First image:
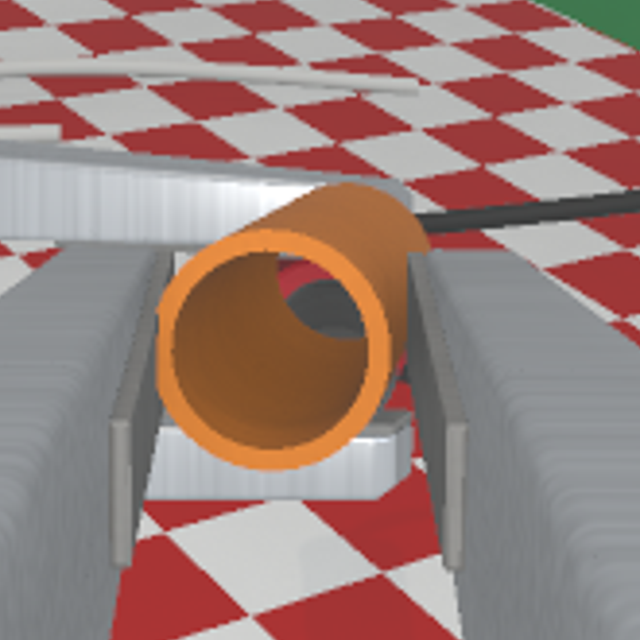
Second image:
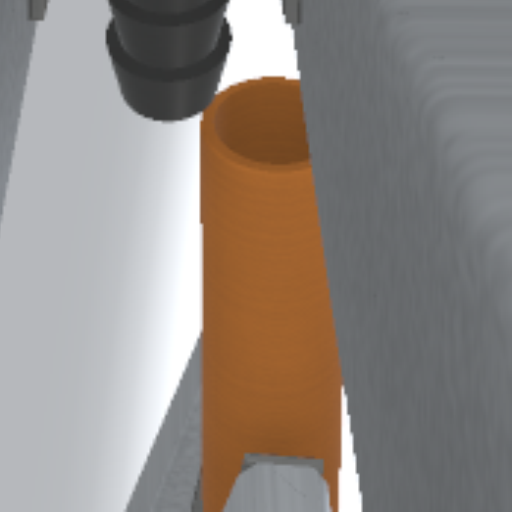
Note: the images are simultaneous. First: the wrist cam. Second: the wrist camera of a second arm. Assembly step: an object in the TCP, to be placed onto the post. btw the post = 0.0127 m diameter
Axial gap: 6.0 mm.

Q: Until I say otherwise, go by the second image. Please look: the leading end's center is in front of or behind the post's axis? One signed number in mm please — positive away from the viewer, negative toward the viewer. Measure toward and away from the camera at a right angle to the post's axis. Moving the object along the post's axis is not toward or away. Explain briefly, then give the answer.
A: Leading end at (276, 122), post at (168, 85)
Gap along the axis ≈ 6.0 mm
Pushed straight on, it lands at (278, 78)
Its miss has a component of 9.7 px away from the viewer
Scale that way ≈ 7.08 px/mm
Offset = 9.7 / 7.08 = 1.4 mm
Answer: 1.4
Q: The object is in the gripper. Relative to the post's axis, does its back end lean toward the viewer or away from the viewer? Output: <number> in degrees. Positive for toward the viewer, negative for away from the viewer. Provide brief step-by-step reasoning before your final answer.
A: Leading end at (276, 122)
30 mm back along its center line: (273, 346)
If it were straight, that would be at (268, 318)
The difference has a component of 28.8 px toward the viewer
At about 7.79 px/mm, that's 28.8 / 7.79 = 3.7 mm
Its back end leans asin(3.7 / 30) = 7° that way, so its leading end points away from the viewer
Answer: 7
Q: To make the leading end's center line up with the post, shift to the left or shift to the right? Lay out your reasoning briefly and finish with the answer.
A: Leading end at (276, 122), post at (168, 85)
Gap along the axis ≈ 6.0 mm
Pushed straight on, it lands at (278, 78)
Its miss has a component of 109.1 px to the right
Scale that way ≈ 9.77 px/mm
Offset = 109.1 / 9.77 = 11.2 mm
Answer: left
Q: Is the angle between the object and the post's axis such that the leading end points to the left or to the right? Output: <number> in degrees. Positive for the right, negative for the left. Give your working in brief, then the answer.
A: Leading end at (276, 122)
30 mm back along its center line: (273, 346)
If it were straight, that would be at (268, 318)
The difference has a component of 4.1 px to the right
At about 8.92 px/mm, that's 4.1 / 8.92 = 0.5 mm
Its back end leans asin(0.5 / 30) = 1° that way, so its leading end points to the left
Answer: -1
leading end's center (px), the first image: (347, 268)
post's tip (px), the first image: (335, 378)
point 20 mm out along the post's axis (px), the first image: (340, 418)
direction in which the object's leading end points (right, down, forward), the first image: [0.12, -0.01, 0.99]
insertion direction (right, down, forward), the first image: [0.00, -0.02, 1.00]
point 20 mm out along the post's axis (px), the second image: (169, 225)
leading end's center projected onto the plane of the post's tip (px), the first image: (345, 261)
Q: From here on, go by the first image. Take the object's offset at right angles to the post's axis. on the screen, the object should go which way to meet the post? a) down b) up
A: a
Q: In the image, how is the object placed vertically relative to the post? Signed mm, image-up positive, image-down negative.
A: +11.2 mm
